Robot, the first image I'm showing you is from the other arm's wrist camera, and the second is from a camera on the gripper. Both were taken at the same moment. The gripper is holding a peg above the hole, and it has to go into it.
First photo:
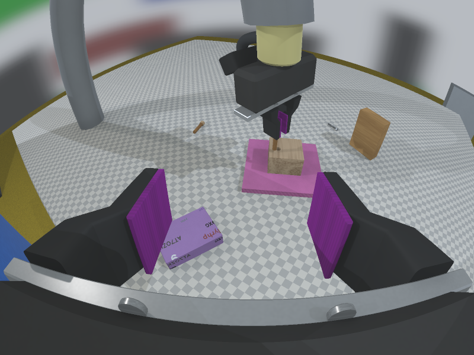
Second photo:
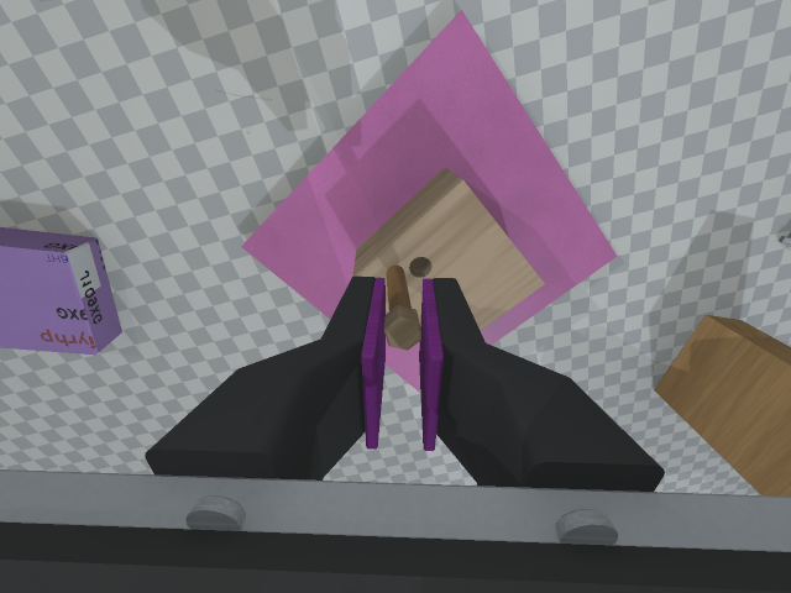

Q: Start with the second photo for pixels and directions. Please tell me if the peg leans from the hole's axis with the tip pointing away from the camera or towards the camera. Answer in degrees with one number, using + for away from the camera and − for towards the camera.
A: 0

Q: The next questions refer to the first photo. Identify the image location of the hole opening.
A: x=278, y=148

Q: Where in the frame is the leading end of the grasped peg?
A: x=274, y=149

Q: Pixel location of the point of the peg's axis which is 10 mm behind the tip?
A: x=275, y=143

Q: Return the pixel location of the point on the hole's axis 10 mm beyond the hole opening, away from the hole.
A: x=278, y=143

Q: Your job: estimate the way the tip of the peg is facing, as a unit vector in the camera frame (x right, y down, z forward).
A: [0.02, 0.69, 0.72]

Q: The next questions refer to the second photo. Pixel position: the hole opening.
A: x=420, y=267

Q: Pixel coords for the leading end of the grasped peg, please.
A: x=395, y=273

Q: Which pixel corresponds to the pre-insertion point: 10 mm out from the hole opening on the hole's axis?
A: x=424, y=280

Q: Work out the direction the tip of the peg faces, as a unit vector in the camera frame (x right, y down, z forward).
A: [-0.06, -0.47, 0.88]

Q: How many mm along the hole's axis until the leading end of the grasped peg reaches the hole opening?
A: 4.1 mm

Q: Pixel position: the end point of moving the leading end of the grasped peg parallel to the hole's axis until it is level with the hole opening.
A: x=394, y=268

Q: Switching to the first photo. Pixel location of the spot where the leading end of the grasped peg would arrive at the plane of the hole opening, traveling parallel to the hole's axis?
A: x=274, y=151

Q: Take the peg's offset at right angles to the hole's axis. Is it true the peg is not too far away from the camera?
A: Yes

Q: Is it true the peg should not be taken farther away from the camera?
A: No
